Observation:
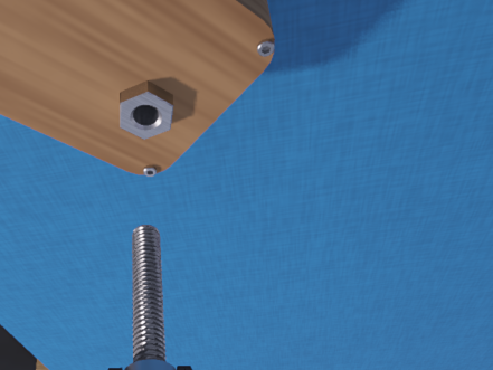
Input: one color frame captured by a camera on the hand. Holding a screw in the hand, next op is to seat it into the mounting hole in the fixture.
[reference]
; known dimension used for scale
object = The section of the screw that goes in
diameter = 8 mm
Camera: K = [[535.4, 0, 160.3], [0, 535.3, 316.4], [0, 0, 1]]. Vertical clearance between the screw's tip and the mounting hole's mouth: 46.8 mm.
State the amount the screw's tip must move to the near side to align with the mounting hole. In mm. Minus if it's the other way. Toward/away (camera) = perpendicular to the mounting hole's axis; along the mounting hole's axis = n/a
-0.8
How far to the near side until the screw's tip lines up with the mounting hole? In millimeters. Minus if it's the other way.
-0.8
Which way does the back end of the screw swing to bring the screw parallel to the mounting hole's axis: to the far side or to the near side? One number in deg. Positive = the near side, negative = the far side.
-10
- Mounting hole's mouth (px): (145, 117)
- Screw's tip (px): (146, 234)
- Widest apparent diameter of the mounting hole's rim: 26 px
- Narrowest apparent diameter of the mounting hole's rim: 21 px
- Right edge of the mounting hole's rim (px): (159, 117)
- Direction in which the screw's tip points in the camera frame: [-0.04, -0.79, 0.61]
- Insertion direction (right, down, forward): [-0.03, -0.89, 0.46]
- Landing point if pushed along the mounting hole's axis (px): (143, 115)
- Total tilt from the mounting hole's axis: 10°
